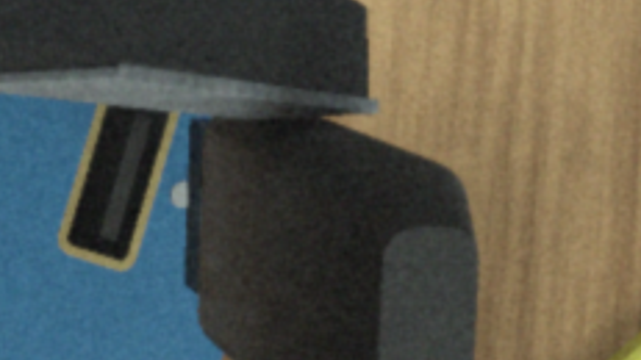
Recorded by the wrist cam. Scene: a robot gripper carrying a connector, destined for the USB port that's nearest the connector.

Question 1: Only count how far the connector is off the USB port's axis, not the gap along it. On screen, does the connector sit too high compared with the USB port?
No
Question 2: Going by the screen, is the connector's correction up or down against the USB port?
The correction is up on the screen.
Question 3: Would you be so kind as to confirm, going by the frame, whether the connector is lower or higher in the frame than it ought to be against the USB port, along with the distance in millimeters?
Lower, 1.9 mm
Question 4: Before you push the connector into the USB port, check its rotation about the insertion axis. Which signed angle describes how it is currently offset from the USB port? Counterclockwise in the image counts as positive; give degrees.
+18°
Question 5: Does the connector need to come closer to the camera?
Yes.
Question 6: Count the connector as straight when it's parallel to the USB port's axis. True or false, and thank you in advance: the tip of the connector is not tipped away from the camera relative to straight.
False
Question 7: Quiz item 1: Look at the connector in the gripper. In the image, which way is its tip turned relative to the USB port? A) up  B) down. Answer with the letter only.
A
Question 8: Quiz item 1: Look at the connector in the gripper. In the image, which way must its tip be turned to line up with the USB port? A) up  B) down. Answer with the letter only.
B
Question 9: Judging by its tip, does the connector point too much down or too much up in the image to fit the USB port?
up
